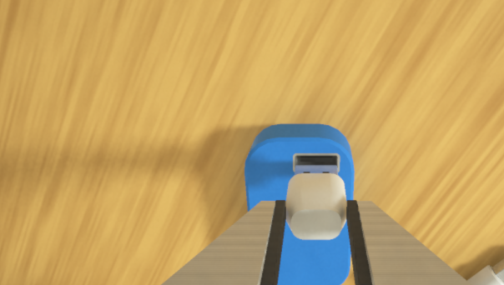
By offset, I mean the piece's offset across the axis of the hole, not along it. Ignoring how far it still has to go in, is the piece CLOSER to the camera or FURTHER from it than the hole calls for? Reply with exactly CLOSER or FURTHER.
FURTHER
